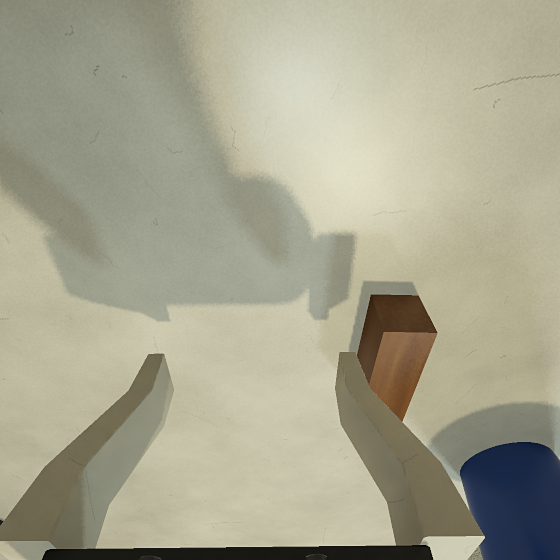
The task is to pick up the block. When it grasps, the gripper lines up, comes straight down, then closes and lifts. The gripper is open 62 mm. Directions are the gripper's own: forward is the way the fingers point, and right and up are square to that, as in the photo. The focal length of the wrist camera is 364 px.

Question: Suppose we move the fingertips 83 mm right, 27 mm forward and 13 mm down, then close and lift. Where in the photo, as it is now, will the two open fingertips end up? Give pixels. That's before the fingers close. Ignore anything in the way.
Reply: (372, 342) and (510, 341)

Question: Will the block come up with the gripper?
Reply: No
